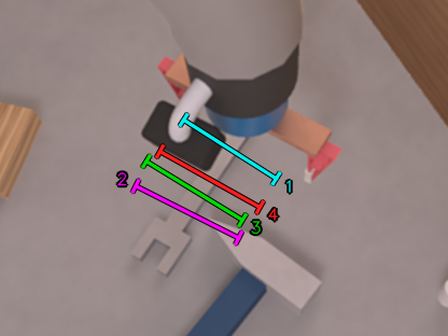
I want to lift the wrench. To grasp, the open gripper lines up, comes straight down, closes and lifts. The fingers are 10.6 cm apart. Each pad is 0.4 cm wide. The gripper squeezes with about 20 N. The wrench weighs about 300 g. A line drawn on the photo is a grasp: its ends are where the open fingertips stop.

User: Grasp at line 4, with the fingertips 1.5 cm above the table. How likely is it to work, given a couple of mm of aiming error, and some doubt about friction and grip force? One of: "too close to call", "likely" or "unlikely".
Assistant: unlikely
